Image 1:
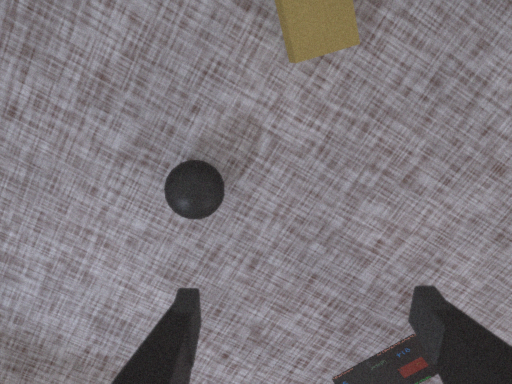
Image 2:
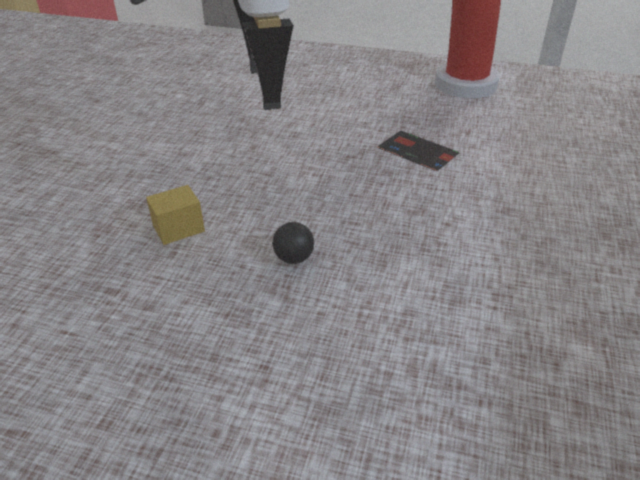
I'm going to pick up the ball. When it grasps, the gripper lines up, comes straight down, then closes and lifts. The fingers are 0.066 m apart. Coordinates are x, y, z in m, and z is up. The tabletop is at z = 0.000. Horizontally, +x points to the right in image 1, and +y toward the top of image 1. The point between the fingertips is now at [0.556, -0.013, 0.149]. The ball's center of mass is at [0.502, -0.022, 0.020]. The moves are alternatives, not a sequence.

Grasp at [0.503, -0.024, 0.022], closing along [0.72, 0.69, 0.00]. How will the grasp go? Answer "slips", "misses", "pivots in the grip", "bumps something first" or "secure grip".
secure grip

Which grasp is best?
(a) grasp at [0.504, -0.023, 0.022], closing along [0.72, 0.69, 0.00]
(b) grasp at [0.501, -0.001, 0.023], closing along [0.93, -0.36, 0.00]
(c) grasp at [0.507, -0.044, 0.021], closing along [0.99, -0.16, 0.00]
(a)

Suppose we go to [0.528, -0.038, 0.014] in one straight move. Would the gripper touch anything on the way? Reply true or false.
true

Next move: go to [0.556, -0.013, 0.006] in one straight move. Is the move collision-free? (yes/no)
no

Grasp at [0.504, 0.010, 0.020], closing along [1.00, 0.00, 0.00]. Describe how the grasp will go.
The fingers miss it, and close on air.

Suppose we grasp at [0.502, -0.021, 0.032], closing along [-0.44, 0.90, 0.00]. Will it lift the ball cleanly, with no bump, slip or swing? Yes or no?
No

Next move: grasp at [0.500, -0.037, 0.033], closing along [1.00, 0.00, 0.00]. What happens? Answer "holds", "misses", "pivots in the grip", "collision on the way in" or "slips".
slips

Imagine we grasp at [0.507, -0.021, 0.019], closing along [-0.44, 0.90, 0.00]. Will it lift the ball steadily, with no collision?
Yes
